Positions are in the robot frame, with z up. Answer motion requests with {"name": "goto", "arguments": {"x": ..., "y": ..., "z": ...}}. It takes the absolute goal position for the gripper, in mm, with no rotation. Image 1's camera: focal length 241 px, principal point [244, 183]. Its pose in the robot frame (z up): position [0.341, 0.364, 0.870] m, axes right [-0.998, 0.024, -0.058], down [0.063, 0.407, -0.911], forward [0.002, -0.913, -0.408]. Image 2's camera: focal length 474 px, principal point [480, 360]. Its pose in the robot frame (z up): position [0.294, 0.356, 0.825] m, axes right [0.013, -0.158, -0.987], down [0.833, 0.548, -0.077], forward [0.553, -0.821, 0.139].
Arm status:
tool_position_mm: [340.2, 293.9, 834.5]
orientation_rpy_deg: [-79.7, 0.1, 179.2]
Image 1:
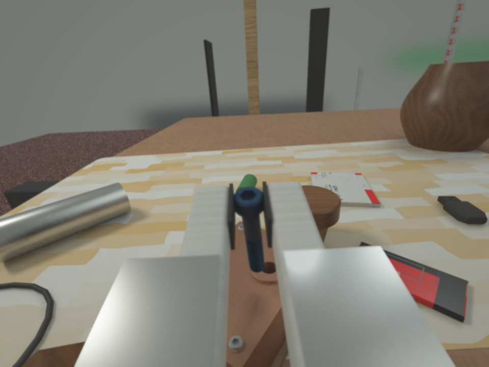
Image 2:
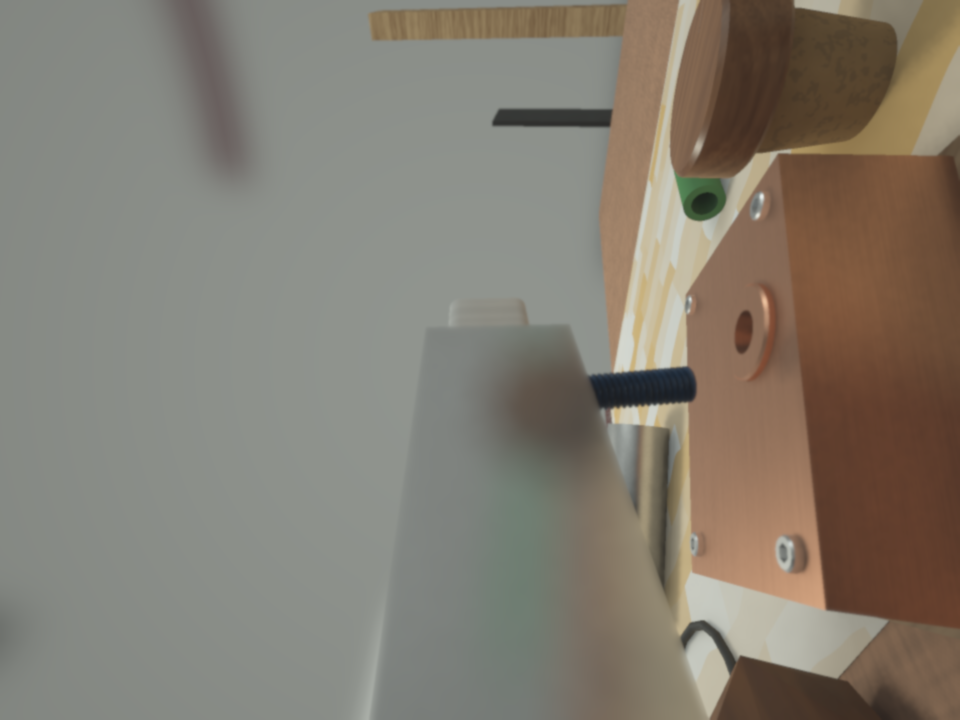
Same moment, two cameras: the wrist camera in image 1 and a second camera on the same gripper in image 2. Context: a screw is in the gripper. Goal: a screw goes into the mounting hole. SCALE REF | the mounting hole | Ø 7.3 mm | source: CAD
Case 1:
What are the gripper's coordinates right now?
[340.2, 293.9, 834.5]
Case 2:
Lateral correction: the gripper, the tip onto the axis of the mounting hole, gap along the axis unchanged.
{"name": "goto", "arguments": {"x": 334.8, "y": 285.7, "z": 834.5}}
